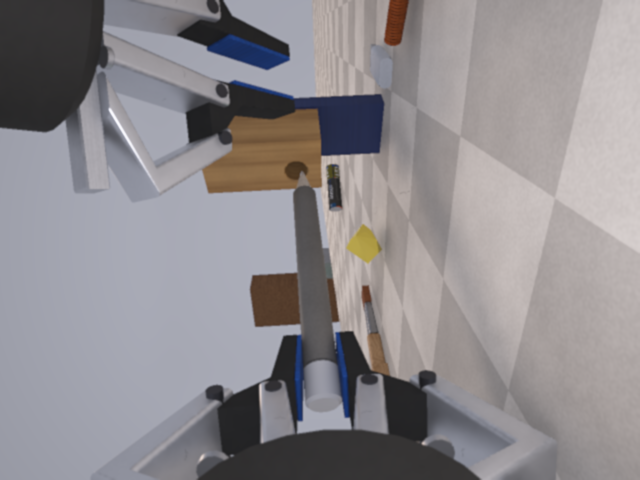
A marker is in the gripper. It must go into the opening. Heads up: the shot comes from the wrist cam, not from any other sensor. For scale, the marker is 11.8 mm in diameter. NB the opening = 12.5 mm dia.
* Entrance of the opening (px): (296, 171)
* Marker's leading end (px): (302, 172)
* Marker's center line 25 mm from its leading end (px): (304, 199)
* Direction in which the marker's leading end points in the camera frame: [-0.08, -0.68, 0.73]
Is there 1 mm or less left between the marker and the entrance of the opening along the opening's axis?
Yes
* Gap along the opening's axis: 0.04 cm
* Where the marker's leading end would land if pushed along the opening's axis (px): (302, 171)
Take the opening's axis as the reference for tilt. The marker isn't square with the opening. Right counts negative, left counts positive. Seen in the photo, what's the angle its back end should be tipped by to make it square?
2°
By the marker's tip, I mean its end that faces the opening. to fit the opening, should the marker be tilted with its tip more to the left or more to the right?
right
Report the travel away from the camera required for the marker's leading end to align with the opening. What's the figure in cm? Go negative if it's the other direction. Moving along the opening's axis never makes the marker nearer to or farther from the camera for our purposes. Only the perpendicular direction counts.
-0.03
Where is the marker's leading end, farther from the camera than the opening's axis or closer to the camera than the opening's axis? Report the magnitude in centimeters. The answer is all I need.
0.03 cm farther
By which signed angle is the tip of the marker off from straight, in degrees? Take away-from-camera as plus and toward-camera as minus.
+2°
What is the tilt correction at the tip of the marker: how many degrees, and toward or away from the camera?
2° toward the camera
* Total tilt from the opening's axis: 2°
